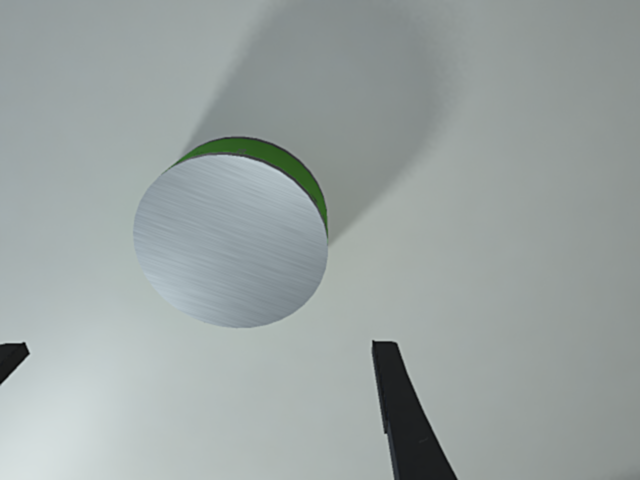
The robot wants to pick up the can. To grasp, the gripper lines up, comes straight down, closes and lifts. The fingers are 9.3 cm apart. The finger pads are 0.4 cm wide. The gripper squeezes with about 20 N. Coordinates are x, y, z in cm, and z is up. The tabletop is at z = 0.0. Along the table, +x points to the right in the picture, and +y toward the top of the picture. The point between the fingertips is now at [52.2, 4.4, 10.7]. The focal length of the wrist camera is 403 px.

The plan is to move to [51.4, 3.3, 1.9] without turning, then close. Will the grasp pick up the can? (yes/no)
yes
